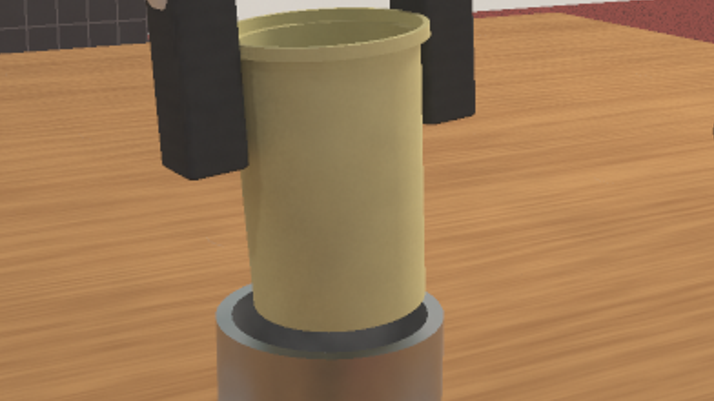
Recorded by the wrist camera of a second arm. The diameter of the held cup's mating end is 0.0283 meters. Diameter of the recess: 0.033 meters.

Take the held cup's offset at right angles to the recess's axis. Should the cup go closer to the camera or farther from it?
Farther
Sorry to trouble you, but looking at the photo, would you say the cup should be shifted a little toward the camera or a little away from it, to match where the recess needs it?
away
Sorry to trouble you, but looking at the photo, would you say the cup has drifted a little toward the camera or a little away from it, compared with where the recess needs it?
toward
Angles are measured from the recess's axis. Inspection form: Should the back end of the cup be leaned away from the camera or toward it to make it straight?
The back end should be leaned 2° away from the camera.
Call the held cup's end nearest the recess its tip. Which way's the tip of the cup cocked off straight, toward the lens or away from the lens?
Away
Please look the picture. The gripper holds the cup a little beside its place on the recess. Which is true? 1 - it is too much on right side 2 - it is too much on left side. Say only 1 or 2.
1
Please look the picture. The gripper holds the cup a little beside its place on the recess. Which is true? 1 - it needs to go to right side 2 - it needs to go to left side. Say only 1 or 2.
2
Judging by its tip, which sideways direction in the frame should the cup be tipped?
Left
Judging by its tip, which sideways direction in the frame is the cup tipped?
Right
